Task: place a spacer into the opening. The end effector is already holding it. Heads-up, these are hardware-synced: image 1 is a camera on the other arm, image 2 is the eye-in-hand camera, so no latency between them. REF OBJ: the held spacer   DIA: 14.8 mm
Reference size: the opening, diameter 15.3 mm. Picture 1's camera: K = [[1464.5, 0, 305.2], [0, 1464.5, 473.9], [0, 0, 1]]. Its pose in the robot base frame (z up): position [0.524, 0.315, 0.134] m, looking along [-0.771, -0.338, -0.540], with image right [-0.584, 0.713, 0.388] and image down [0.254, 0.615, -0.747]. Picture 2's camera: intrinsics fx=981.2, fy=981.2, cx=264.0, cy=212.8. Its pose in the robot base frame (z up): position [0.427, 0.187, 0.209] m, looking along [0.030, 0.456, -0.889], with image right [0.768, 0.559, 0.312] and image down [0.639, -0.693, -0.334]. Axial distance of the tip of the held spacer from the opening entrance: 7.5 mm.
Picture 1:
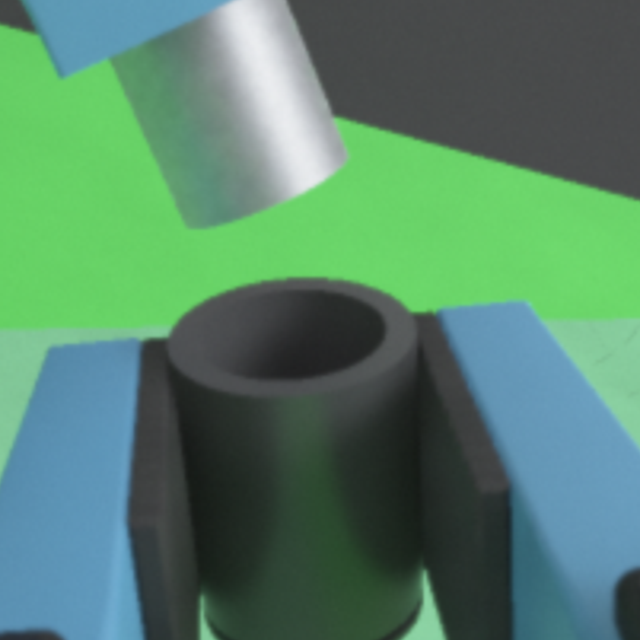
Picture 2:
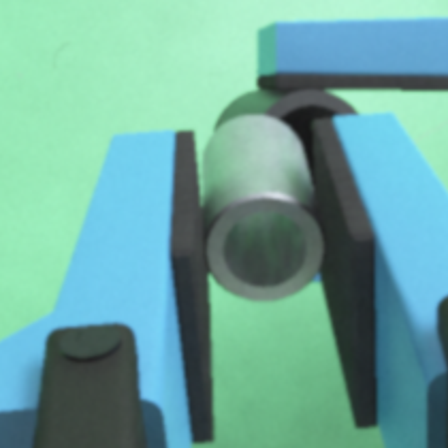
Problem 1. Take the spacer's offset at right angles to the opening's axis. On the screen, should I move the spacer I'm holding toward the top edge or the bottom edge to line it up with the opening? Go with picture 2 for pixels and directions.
top

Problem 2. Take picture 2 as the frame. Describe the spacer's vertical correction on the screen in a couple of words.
Move it up

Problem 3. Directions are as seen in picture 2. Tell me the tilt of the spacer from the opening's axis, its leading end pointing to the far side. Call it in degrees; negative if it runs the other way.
7

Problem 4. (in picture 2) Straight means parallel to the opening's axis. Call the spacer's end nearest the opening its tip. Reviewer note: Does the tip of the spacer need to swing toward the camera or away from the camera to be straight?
The tip needs to swing 7° toward the camera.

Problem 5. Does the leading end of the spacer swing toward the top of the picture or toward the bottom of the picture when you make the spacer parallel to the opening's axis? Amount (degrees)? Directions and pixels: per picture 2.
20° down

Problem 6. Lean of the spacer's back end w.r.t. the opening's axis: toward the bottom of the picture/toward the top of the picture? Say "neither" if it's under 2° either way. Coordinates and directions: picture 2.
Down

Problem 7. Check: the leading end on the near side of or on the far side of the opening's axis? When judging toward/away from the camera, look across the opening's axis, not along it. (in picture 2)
Near side
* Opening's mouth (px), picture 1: [291, 332]
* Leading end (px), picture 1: [266, 189]
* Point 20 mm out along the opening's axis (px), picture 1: [271, 88]
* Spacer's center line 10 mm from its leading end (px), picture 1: [217, 76]
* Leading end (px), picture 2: [253, 163]
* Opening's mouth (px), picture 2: [312, 154]
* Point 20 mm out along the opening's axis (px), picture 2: [358, 163]
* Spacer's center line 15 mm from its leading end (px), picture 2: [259, 206]
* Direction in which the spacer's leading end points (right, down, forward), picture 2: [-0.06, -0.43, 0.90]
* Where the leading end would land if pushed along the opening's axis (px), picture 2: [240, 159]
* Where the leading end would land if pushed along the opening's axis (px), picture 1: [273, 271]

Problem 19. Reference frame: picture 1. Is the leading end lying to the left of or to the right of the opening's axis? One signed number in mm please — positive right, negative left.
-1

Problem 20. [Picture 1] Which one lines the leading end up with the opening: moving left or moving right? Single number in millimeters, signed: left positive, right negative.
-1
